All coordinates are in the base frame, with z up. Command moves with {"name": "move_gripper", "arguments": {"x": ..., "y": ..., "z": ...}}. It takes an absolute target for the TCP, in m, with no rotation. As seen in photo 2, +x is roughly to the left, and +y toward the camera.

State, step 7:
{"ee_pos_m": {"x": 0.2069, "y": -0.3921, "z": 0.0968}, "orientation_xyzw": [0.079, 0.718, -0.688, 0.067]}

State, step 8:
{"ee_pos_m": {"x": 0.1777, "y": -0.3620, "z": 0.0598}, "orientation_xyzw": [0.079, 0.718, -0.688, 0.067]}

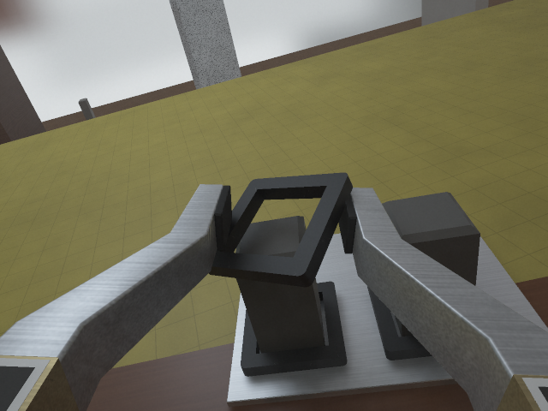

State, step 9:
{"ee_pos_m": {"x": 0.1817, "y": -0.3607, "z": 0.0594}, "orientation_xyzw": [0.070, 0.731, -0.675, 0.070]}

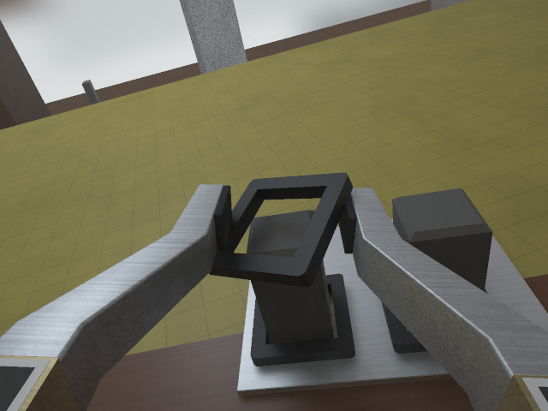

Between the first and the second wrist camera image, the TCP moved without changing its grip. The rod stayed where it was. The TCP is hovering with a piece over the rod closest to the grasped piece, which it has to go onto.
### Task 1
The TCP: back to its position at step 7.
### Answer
{"name": "move_gripper", "arguments": {"x": 0.2069, "y": -0.3921, "z": 0.0968}}

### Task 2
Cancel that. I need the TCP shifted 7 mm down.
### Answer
{"name": "move_gripper", "arguments": {"x": 0.1817, "y": -0.3607, "z": 0.0524}}
